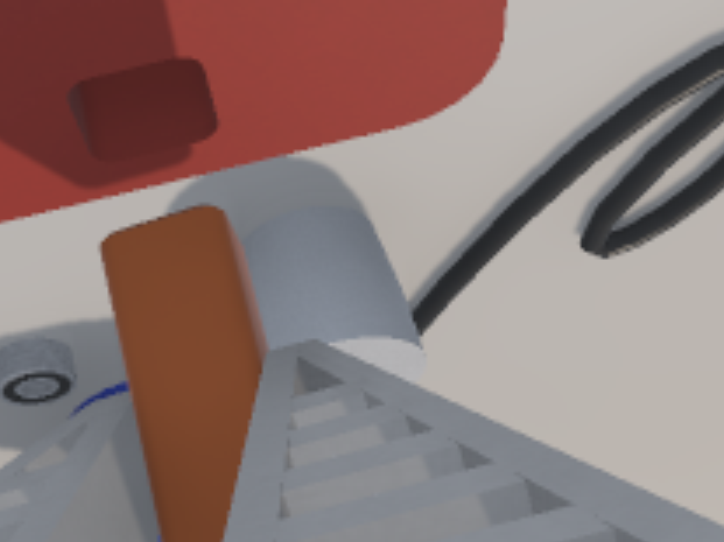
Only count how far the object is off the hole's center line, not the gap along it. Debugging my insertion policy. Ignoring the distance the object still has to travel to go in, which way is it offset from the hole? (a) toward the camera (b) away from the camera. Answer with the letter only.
b
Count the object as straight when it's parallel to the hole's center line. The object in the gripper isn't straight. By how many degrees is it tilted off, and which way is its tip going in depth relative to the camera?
3°, tip toward the camera
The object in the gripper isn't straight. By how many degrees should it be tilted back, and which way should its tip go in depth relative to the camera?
3°, tip away from the camera
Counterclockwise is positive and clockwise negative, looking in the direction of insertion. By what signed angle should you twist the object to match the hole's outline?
-6°
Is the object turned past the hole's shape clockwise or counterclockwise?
counterclockwise
